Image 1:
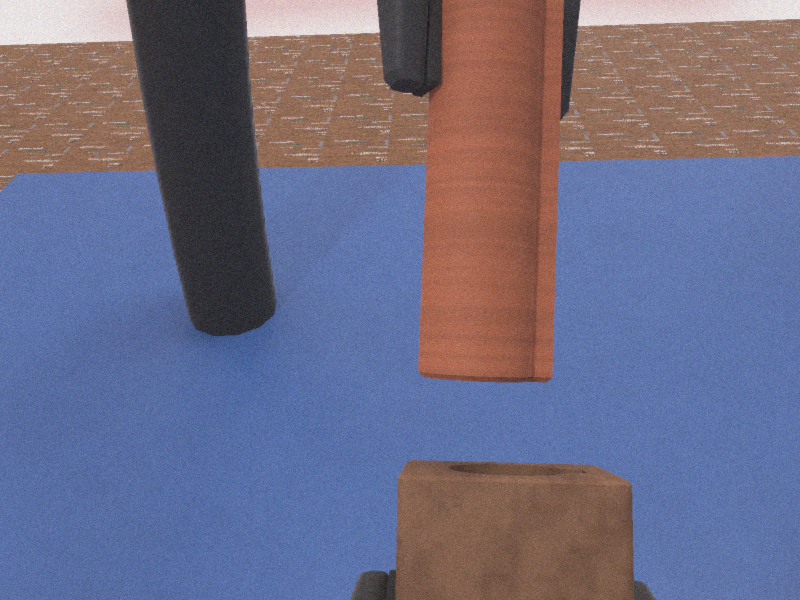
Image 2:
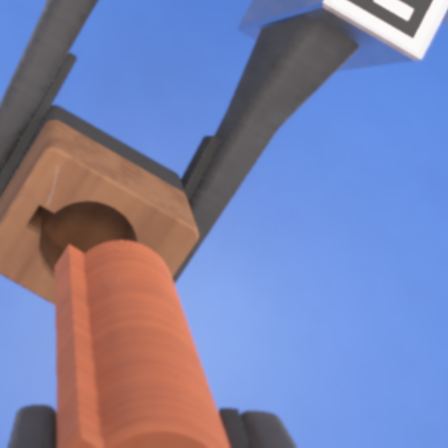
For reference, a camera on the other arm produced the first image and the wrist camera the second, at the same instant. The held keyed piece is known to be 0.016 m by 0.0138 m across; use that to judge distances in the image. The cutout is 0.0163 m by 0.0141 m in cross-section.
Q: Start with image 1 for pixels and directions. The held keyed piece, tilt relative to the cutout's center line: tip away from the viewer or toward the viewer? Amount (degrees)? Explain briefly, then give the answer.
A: Tip at (474, 378)
30 mm back along its center line: (483, 134)
If it were straight, that would be at (476, 140)
The difference has a component of 5.8 px toward the viewer
At about 2.76 px/mm, that's 5.8 / 2.76 = 2.1 mm
Its back end leans asin(2.1 / 30) = 4° that way, so its tip points away from the viewer
Answer: Away, 4 degrees
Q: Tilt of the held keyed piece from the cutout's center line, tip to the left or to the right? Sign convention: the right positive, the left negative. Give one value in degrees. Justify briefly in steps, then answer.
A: Tip at (474, 378)
30 mm back along its center line: (483, 134)
If it were straight, that would be at (476, 140)
The difference has a component of 7.2 px to the right
At about 8.07 px/mm, that's 7.2 / 8.07 = 0.9 mm
Its back end leans asin(0.9 / 30) = 2° that way, so its tip points to the left
Answer: -2
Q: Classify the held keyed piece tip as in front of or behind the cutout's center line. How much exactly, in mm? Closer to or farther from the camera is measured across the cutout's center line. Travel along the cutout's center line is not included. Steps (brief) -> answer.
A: Image 1: tip at (474, 378), cutout at (506, 469)
Image 2: tip at (120, 288), cutout at (88, 247)
Let g be the gap along the axis, d the offset away from image 1's camera, and s the offset to the right in image 1
s ≈ -3.9 mm
In image 1 it looks 10.6 mm out along the axis: 1.0 g + 0.09 d = 10.6
In image 2 it looks 5.5 mm out along the axis: 0.39 g + 0.73 d - 0.56 s = 5.5
Solving: g = 10.7 mm, d = -1.2 mm
Answer: In front, 1.2 mm
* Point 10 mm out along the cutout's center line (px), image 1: (507, 385)
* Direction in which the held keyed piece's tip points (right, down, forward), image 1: [-0.04, 1.00, -0.05]
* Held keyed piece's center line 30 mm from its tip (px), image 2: (141, 397)
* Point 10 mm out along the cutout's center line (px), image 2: (90, 277)
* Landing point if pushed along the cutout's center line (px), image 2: (116, 255)
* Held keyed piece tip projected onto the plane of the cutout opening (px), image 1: (473, 469)
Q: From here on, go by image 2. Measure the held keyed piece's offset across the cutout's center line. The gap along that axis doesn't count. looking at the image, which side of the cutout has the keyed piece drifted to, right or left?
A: right
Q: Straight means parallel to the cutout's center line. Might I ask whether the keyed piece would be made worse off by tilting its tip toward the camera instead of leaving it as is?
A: No
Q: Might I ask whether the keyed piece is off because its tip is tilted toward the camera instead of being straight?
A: No
